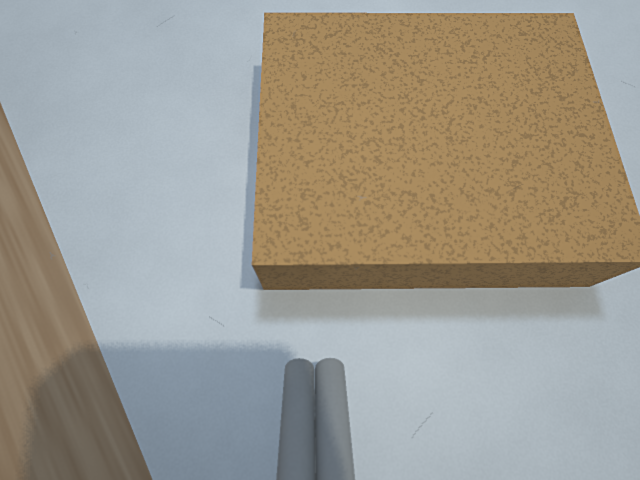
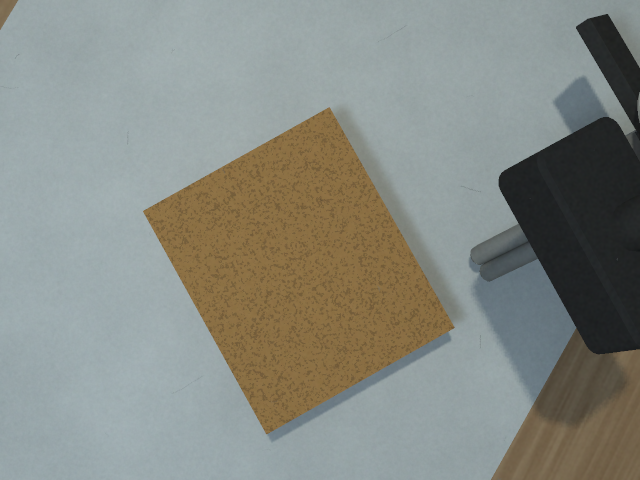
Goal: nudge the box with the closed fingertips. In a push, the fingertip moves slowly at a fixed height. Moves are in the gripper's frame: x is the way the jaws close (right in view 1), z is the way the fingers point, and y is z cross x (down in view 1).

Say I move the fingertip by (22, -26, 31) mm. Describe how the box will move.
It slides along with almost no turn.
